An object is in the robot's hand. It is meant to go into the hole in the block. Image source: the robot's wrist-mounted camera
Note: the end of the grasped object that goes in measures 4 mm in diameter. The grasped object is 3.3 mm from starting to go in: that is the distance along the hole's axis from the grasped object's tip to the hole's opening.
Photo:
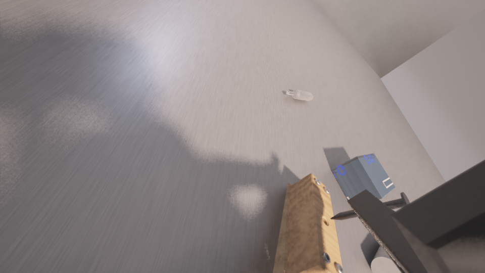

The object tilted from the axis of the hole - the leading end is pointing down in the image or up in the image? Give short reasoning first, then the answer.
Leading end at (330,218)
30 mm back along its center line: (388,205)
If it were straight, that would be at (382,193)
The difference has a component of 13.5 px down in the image
At about 2.36 px/mm, that's 13.5 / 2.36 = 5.7 mm
Its tail end leans asin(5.7 / 30) = 11° that way, so its leading end points up in the image
So: Up
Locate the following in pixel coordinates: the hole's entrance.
(325,220)
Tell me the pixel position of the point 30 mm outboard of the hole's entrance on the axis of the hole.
(375,196)
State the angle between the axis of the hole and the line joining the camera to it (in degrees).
66 degrees
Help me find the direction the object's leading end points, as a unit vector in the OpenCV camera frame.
[-0.71, 0.41, 0.57]
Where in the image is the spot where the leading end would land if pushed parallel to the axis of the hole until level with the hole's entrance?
(325,221)
